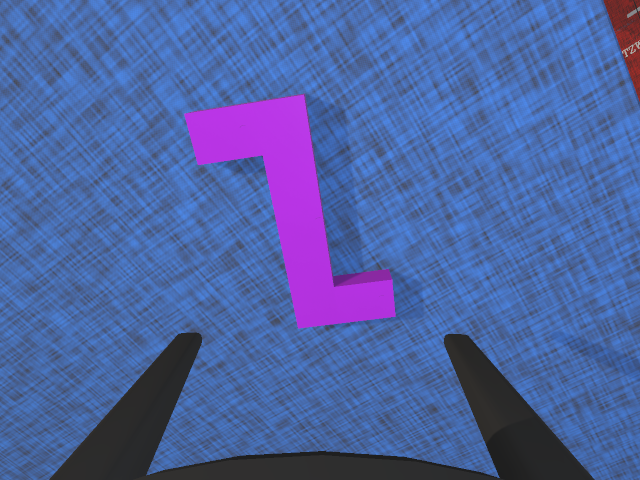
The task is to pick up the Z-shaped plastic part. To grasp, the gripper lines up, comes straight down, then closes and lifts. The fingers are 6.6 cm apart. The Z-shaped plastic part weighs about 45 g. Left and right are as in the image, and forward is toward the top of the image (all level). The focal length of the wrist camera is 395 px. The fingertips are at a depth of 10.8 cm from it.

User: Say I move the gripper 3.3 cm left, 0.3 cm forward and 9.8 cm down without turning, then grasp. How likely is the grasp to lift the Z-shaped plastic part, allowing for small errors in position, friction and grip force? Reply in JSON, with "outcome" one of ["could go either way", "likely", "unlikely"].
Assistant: {"outcome": "could go either way"}

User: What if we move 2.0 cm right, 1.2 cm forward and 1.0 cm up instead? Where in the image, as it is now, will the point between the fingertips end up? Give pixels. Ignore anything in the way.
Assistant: [405, 324]

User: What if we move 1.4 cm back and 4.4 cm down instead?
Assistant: [322, 299]

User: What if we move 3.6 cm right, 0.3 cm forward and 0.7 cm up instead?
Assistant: [463, 346]

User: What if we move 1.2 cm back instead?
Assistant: [322, 375]

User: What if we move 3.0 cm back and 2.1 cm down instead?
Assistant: [322, 373]

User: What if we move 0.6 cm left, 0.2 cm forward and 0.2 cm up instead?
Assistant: [298, 338]

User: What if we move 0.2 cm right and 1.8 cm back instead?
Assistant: [327, 390]

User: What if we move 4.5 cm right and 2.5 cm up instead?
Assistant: [532, 412]
